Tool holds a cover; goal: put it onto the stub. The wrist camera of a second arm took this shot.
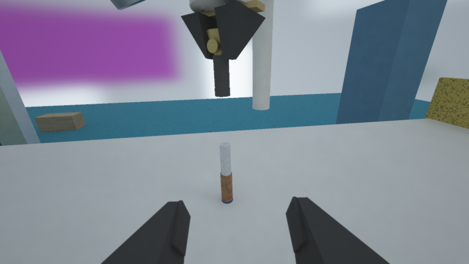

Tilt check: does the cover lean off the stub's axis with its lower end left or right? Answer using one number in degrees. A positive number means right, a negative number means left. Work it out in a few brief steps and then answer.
Lower end at (222, 95)
50 mm back along its center line: (220, 52)
If it were straight, that would be at (220, 52)
The difference has a component of 0.1 px left
At about 0.87 px/mm, that's 0.1 / 0.87 = 0.1 mm
Its back end leans asin(0.1 / 50) = 0° that way
So: 0
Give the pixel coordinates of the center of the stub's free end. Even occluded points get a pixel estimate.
(224, 144)
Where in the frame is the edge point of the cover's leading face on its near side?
(222, 97)
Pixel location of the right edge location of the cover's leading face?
(230, 95)
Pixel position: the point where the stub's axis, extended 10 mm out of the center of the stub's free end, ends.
(224, 137)
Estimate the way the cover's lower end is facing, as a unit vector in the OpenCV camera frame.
[0.02, 0.93, 0.36]
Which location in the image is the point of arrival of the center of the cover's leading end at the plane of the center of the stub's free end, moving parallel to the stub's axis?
(224, 144)
